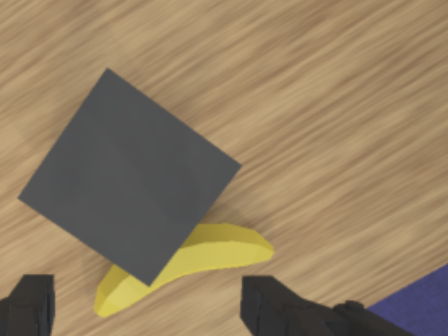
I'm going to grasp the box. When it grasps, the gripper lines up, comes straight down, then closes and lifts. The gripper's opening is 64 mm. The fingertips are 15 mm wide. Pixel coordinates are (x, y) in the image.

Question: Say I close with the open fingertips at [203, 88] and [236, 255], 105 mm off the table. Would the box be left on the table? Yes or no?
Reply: Yes
